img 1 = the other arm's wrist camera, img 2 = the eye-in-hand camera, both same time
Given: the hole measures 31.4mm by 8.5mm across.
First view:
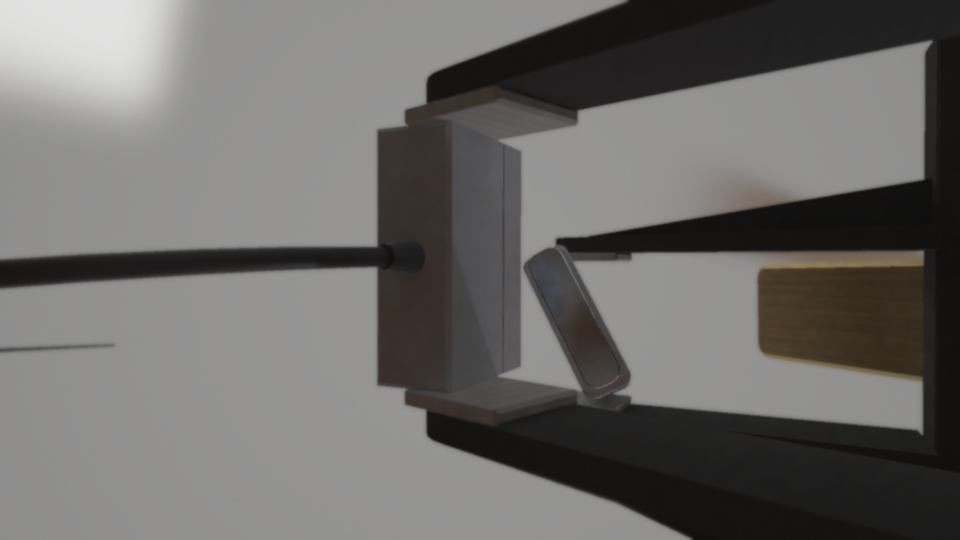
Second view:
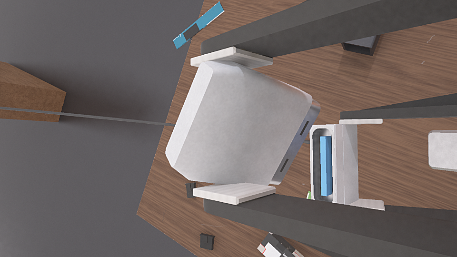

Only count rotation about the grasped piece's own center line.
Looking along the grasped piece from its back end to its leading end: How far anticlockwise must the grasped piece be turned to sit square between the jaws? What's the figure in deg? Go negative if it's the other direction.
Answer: 28
